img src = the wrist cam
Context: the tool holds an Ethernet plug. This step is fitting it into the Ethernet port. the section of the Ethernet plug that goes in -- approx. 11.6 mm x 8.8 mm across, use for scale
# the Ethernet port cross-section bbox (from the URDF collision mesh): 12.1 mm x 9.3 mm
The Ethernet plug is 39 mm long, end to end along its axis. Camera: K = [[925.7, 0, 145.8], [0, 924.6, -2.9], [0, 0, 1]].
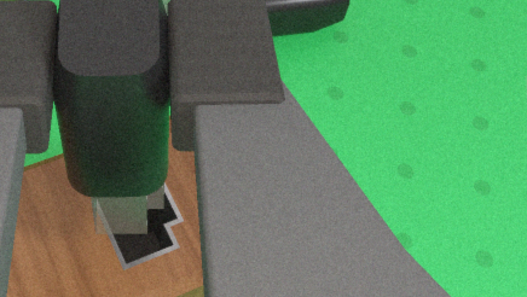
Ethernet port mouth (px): (132, 216)
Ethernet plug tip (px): (121, 192)
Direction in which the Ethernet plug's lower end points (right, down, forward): [0.01, 0.60, 0.80]
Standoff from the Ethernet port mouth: 7.8 mm
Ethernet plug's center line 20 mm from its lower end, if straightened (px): (130, 111)
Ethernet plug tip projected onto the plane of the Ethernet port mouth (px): (119, 219)

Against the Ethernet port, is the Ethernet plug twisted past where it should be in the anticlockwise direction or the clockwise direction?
clockwise

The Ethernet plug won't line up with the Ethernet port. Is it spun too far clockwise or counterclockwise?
It's spun 23° too far clockwise.

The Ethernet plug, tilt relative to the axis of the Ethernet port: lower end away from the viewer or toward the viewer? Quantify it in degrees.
Away, 2°

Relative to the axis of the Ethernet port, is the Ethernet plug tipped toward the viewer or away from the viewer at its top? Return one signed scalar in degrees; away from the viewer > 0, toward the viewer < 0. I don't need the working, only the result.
-2

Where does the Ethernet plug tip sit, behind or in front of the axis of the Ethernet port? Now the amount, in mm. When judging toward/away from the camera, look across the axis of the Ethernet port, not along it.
In front, 0.6 mm

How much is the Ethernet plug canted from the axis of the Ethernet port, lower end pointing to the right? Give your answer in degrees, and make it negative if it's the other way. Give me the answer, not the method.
4

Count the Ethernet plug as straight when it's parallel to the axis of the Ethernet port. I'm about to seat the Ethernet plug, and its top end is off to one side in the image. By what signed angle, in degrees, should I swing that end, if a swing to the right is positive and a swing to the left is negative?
4°
